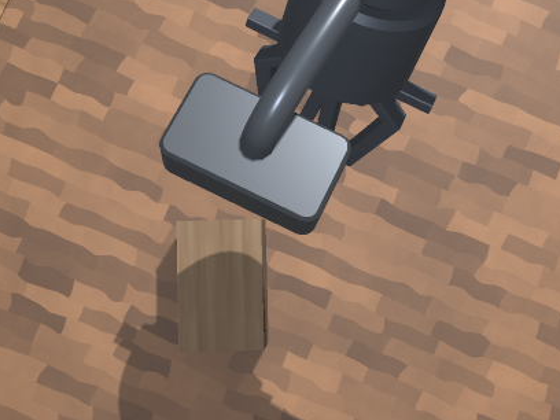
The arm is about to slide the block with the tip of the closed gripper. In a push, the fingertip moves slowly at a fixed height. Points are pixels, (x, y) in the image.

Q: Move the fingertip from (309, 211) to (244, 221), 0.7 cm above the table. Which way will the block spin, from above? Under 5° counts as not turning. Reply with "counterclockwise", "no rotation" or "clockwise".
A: counterclockwise
